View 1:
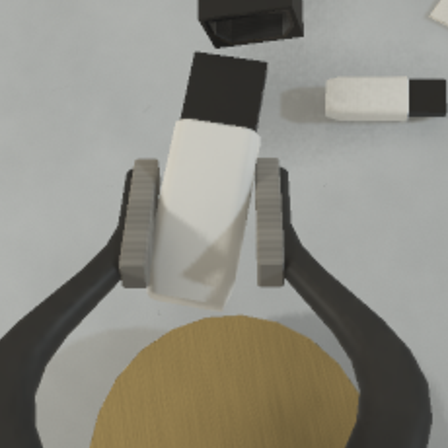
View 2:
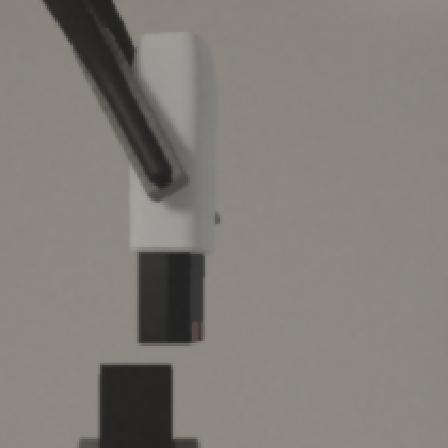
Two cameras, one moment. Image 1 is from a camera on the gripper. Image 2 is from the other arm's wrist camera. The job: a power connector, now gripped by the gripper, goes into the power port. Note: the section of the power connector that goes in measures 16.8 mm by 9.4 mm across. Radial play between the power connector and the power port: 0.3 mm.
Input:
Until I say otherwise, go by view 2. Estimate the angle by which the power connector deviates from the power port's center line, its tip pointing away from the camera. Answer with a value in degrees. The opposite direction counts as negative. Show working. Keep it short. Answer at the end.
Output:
Tip at [173, 342]
50 mm back along its center line: [175, 74]
If it were straight, that would be at [173, 90]
The difference has a component of 20.4 px closer to the camera
At about 2.18 px/mm, that's 20.4 / 2.18 = 9.4 mm
Its rear end leans asin(9.4 / 50) = 11° that way, so its tip points farther from the camera
Answer: 11
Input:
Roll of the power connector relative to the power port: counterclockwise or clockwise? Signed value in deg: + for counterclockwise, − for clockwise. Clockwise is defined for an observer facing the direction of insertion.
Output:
-14
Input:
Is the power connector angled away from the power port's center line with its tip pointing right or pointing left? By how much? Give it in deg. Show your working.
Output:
Tip at [173, 342]
50 mm back along its center line: [175, 74]
If it were straight, that would be at [173, 90]
The difference has a component of 1.4 px right
At about 5.2 px/mm, that's 1.4 / 5.2 = 0.3 mm
Its rear end leans asin(0.3 / 50) = 0° that way
Answer: 0°
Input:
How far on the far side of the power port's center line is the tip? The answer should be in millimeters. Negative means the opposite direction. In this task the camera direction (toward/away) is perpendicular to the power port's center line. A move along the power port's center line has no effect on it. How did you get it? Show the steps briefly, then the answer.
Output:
View 2: tip at [173, 342], power port at [138, 369]
View 1: tip at [231, 64], power port at [251, 28]
Let g be the gap along the axis, d the offset away from view 2's camera, and s the offset to the right in view 2
s ≈ 6.9 mm
In view 2 it looks 5.4 mm out along the axis: 1.0 g - 0.1 d = 5.4
In view 1 it looks -4.8 mm across the axis (right is positive): 0.96 d + 0.27 s = -4.8
Solving: g = 4.7 mm, d = -6.9 mm
Answer: -6.9
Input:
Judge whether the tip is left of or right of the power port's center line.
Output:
right
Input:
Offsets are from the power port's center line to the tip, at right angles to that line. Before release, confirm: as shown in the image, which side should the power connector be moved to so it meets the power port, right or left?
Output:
Left
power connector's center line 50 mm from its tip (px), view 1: [190, 277]
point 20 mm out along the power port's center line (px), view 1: [253, 109]
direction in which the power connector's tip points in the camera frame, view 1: [0.17, -0.93, 0.34]
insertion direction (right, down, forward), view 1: [0.00, -0.92, 0.40]
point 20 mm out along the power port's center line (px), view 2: [138, 271]
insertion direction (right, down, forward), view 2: [0.00, 1.00, -0.04]
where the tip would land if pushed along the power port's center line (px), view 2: [173, 366]
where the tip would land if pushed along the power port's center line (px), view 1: [231, 47]
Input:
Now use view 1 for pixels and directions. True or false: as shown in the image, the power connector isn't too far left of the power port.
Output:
False
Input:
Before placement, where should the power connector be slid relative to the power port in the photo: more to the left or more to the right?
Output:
It should be slid more to the right.
